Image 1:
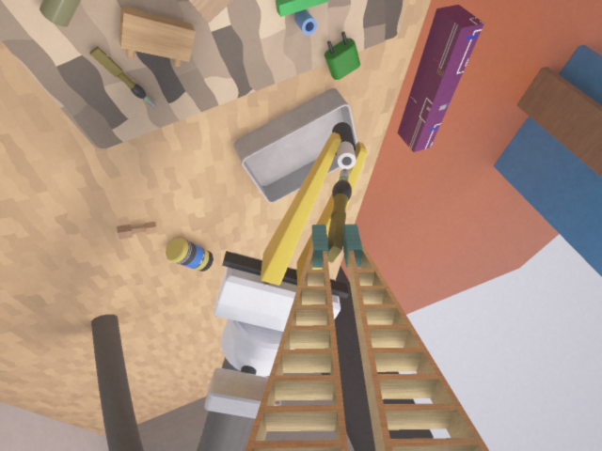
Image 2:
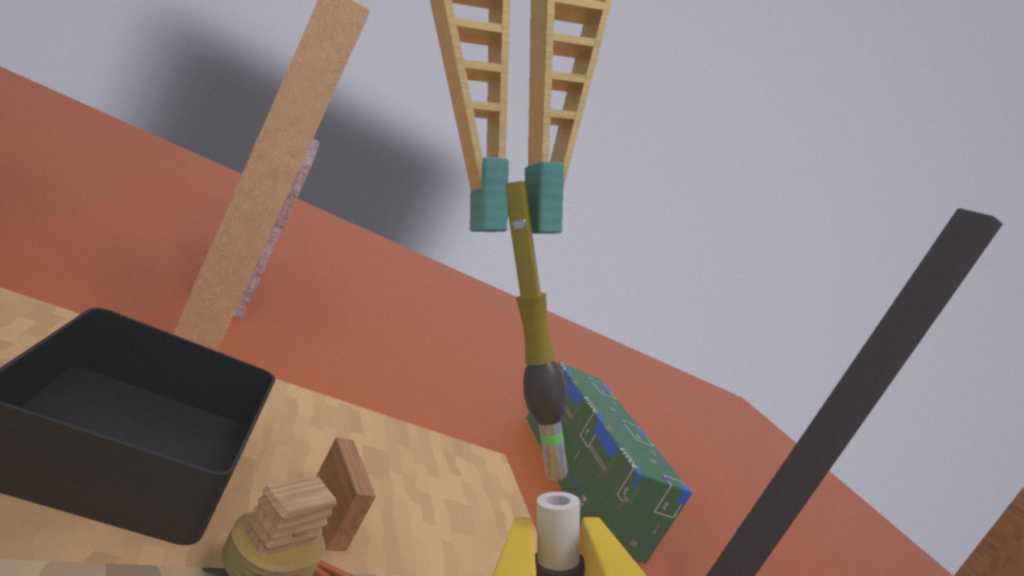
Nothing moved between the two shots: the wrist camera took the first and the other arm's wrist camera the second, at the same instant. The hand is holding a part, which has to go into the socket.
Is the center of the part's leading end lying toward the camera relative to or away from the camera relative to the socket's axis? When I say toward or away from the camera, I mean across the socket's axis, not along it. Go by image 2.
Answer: Toward
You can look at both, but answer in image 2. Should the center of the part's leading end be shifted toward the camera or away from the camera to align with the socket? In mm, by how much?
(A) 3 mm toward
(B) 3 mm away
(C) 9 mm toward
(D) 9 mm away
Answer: B
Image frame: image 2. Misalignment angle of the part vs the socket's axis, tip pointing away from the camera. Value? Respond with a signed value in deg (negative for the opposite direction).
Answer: 3.1
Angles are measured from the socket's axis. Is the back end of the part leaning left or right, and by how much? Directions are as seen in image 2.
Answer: Left, 7.9°
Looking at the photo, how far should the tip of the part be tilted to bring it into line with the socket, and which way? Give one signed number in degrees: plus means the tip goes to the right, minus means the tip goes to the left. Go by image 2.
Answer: -7.9°
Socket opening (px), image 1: [346, 161]
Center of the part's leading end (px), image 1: [344, 171]
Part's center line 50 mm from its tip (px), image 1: [338, 219]
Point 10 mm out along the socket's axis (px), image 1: [348, 169]
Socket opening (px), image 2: [558, 500]
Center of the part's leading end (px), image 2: [557, 476]
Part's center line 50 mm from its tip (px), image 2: [530, 290]
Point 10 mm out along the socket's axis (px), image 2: [558, 464]
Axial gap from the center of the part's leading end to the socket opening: 8 mm
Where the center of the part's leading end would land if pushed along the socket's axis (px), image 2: [557, 505]
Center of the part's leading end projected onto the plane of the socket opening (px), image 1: [344, 165]
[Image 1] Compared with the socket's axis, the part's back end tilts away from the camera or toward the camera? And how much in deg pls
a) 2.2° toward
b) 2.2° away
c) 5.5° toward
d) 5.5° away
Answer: a
